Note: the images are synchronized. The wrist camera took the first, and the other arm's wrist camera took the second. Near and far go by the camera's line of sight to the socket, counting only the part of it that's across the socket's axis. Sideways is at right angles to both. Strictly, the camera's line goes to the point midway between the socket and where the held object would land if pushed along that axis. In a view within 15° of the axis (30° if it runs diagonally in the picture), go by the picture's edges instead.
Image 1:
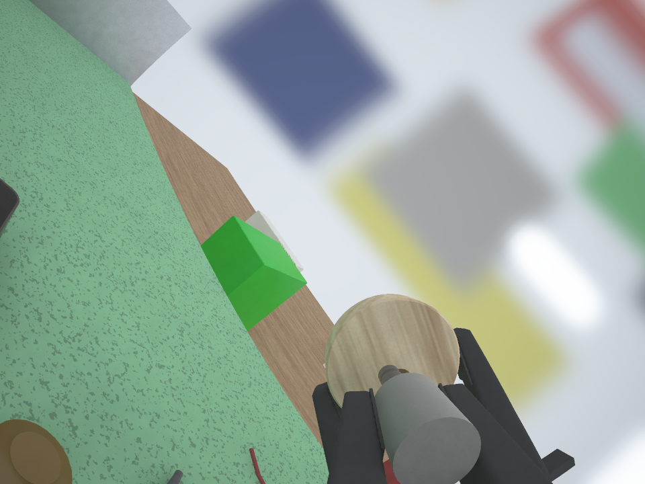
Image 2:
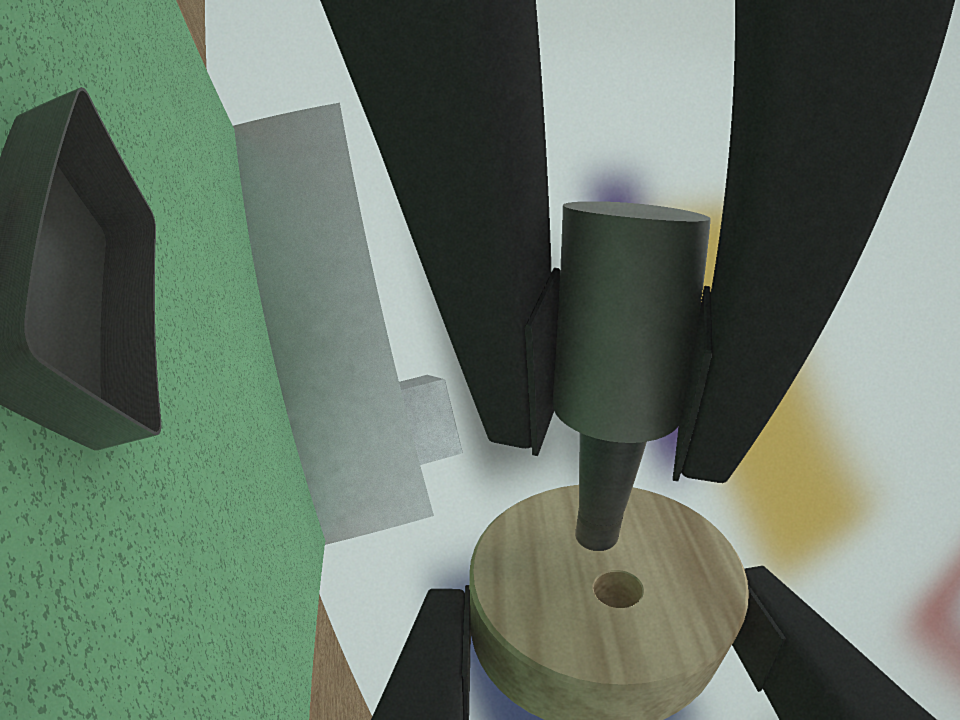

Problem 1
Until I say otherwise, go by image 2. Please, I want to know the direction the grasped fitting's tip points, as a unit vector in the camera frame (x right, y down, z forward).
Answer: [0.00, 0.92, 0.40]
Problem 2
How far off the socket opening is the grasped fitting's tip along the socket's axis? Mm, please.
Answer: 6.9 mm
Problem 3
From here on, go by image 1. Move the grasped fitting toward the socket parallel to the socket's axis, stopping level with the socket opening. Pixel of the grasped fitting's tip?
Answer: [385, 368]
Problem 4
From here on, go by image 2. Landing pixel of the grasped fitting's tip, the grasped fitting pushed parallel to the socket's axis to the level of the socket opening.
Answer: [591, 563]
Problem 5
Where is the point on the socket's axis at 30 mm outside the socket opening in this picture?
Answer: [650, 447]
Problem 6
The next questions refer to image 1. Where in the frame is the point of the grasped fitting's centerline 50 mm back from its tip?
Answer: [431, 445]
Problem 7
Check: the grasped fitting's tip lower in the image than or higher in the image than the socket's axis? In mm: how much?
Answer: Higher, 4.9 mm
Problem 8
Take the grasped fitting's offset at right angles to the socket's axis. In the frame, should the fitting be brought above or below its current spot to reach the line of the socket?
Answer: Below
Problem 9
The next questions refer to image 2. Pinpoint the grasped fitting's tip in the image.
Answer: [596, 536]
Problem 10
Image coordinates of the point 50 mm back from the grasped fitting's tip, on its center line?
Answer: [634, 248]
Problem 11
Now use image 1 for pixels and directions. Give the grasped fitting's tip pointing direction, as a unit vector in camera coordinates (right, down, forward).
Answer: [-0.01, 0.05, 1.00]
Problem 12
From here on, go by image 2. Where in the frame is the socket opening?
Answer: [618, 588]
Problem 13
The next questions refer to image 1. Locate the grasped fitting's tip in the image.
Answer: [388, 374]
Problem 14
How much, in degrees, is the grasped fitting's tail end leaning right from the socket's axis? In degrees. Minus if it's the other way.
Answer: 0
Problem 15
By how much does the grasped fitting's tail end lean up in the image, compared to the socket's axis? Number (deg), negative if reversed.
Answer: 0
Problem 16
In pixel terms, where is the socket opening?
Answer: [399, 379]
